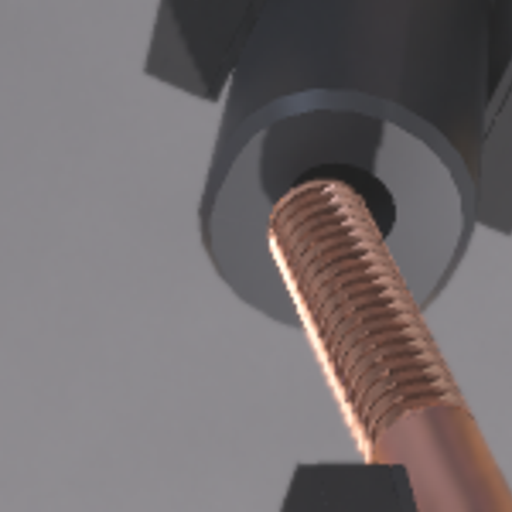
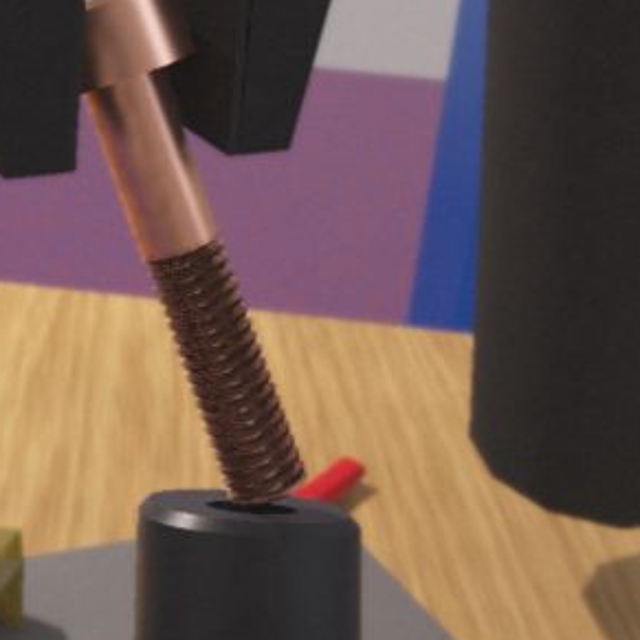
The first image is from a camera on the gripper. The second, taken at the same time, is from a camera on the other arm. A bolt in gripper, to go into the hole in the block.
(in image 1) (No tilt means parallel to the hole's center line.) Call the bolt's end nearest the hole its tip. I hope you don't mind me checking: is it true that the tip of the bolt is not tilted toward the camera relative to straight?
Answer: Yes

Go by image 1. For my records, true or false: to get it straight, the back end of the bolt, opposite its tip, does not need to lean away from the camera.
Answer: False

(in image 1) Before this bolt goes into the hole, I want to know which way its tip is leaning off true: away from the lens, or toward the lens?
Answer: Away from the lens

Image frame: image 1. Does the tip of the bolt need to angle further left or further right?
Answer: Further right

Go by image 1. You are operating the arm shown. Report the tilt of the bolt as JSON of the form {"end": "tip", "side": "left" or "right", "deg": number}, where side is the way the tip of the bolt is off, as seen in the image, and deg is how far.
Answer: {"end": "tip", "side": "left", "deg": 24}

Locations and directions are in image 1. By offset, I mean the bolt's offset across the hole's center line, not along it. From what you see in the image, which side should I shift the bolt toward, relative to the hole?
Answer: The right
